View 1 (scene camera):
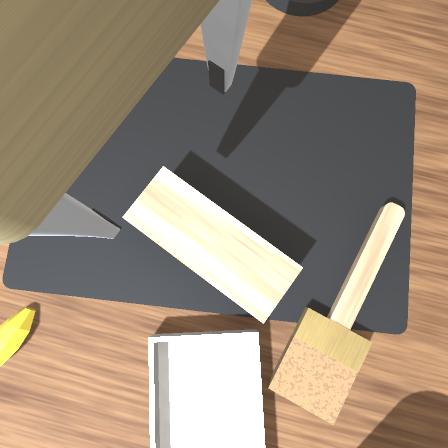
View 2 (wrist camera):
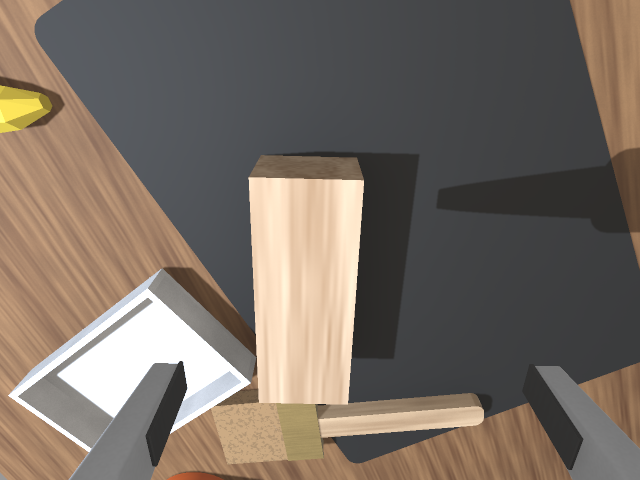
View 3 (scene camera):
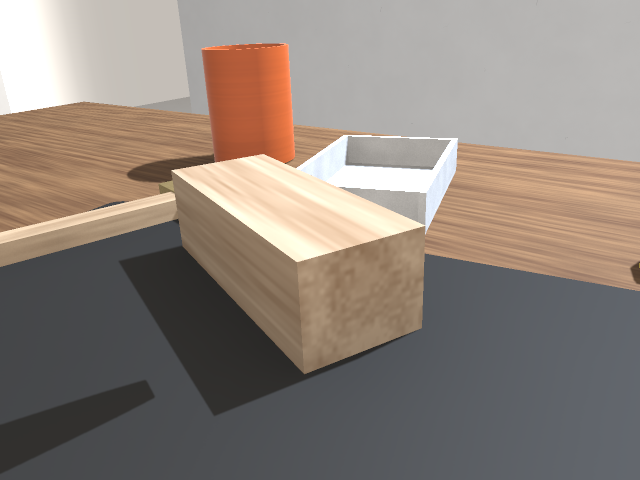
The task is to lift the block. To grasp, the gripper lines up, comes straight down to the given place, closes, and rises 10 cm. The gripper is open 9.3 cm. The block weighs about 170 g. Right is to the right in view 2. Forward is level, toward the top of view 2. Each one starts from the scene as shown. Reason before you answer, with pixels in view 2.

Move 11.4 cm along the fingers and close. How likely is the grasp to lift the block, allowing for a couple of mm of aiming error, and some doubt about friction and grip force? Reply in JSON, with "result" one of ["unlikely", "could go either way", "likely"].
Open fingertips: (249, 219) and (428, 220)
Their height above the table: 2.1 cm
Way in: clear.
The fingers overlap it by 2.1 cm from their tips.
Width at the pads: 5.3 cm
Once gripped, the pads press on it about 10° from head-on.
Weight: about 170 g
Center of mass: (306, 284), 3.9 cm horizontally from the middle of where it's gripped
The pads can hold that.
Answer: {"result": "likely"}

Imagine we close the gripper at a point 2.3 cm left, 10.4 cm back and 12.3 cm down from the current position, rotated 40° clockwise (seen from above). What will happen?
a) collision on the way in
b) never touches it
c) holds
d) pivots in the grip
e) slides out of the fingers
Open fingertips: (240, 326) and (353, 400)
Their height above the table: 1.2 cm
Way in: clear.
The fingers overlap it by 3.0 cm from their tips.
They meet a corner or a slope.
That's too steep for friction to hold.
Answer: e

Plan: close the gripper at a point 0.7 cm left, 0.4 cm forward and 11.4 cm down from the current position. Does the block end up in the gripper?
Open fingertips: (234, 212) and (415, 213)
Their height above the table: 2.1 cm
Way in: clear.
The fingers overlap it by 2.1 cm from their tips.
Width at the pads: 5.1 cm
Once gripped, the pads press on it about 5° from head-on.
Weight: about 170 g
Center of mass: (306, 284), 4.3 cm horizontally from the middle of where it's gripped
The pads can hold that.
Answer: Yes

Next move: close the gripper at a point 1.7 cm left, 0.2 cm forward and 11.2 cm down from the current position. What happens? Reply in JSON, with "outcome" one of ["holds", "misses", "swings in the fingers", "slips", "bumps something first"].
Open fingertips: (216, 216) and (397, 218)
Their height above the table: 2.3 cm
Way in: clear.
The fingers overlap it by 1.9 cm from their tips.
Width at the pads: 5.1 cm
Once gripped, the pads press on it head-on.
Weight: about 170 g
Center of mass: (306, 284), 4.1 cm horizontally from the middle of where it's gripped
The pads can hold that.
Answer: {"outcome": "holds"}

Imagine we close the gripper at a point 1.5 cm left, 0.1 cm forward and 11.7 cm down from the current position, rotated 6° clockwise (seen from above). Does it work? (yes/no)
Open fingertips: (221, 206) and (398, 225)
Their height above the table: 1.8 cm
Way in: clear.
The fingers overlap it by 2.4 cm from their tips.
Width at the pads: 5.1 cm
Once gripped, the pads press on it head-on.
Weight: about 170 g
Center of mass: (306, 284), 4.1 cm horizontally from the middle of where it's gripped
The pads can hold that.
Answer: yes
